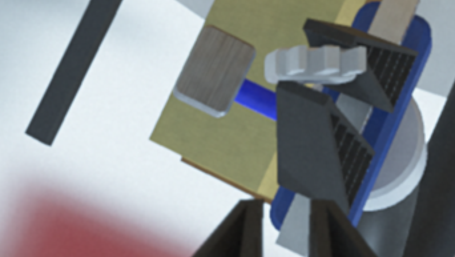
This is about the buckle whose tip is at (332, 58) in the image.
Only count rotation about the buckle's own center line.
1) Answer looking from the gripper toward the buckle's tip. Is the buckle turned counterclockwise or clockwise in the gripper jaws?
Clockwise
